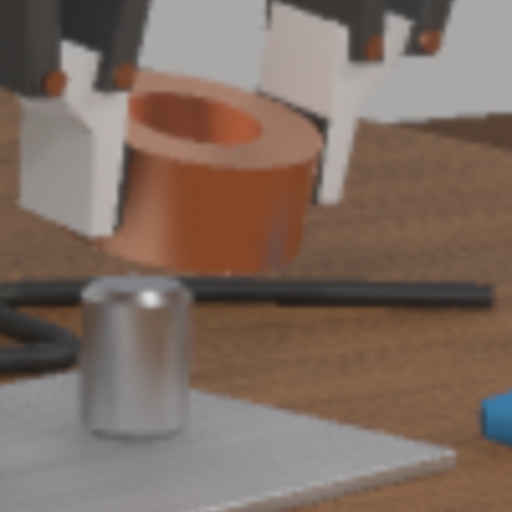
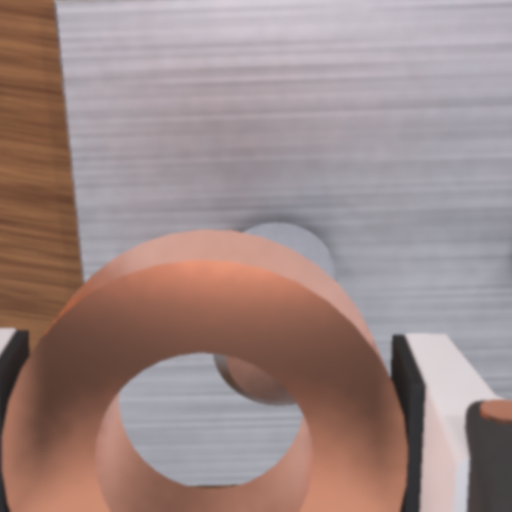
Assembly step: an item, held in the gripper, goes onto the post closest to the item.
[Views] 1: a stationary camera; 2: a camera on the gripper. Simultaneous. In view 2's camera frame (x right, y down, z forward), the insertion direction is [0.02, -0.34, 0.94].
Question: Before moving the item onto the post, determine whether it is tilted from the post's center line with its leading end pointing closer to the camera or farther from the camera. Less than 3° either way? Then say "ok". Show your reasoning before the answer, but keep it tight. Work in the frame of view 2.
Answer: If it were straight, the item would be seen about 33° from end-on
It's seen about 20° from end-on
Its tail end leans 33 - 20 = 13° closer to the camera, so its leading end points farther from the camera
=> Farther

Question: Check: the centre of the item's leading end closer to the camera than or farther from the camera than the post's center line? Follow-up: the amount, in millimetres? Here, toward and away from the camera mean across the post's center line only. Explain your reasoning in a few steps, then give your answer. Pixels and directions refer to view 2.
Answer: View 2: leading end at (211,399), post at (280,355)
View 1: leading end at (172,223), post at (137,283)
Let g be the gap along the axis, d the offset away from view 2's camera, and s the offset to the right in view 2
s ≈ -9.3 mm
In view 2 it looks 5.4 mm out along the axis: 0.51 g + 0.86 d + 0.05 s = 5.4
In view 1 it looks 10.6 mm out along the axis: 0.98 g + 0.14 d - 0.13 s = 10.6
Solving: g = 9.4 mm, d = 1.2 mm
=> 1.2 mm farther
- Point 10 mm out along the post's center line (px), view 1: (138,226)
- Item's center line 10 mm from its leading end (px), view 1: (182,170)
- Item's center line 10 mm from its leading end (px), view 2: (208,427)
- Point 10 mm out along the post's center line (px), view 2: (281,395)
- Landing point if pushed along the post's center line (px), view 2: (214,361)
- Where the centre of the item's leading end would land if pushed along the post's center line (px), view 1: (171,276)
